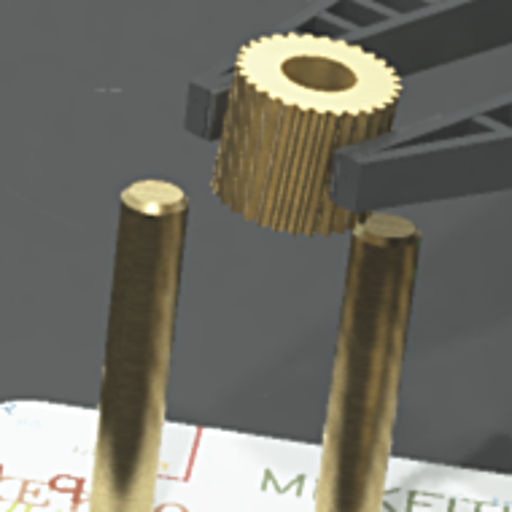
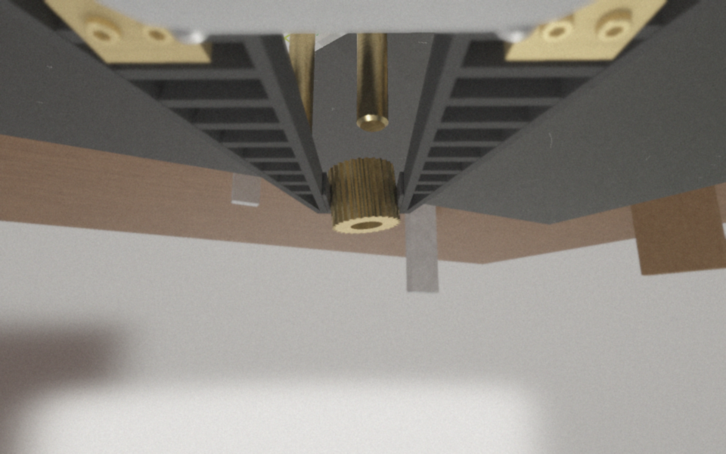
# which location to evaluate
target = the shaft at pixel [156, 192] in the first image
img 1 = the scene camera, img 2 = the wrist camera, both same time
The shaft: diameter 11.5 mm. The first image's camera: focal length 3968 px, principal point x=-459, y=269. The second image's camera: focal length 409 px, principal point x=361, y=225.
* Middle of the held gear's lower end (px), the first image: x=292, y=195
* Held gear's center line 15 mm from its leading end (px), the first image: x=309, y=116
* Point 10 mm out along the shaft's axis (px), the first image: x=162, y=139
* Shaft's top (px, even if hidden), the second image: x=297, y=153
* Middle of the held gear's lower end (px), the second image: x=360, y=170
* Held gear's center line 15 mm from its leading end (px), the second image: x=364, y=205
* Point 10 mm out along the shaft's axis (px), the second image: x=296, y=175
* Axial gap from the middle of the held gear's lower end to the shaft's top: 9.2 mm
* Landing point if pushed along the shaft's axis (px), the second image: x=360, y=149
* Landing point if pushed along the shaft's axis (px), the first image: x=285, y=244
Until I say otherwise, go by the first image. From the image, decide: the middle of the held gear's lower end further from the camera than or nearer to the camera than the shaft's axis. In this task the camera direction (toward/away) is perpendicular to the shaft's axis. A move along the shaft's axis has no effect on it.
Nearer
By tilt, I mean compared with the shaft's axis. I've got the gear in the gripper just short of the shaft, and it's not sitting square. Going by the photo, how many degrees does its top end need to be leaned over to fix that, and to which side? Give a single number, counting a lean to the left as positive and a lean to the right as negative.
4°
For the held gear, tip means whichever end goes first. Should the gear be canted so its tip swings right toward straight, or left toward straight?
Right
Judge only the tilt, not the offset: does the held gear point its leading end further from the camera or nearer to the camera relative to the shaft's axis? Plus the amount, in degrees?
4 deg further
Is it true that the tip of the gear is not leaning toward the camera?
Yes
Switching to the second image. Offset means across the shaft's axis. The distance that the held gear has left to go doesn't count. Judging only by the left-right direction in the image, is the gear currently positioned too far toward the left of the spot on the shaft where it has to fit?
No
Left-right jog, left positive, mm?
26.0 mm
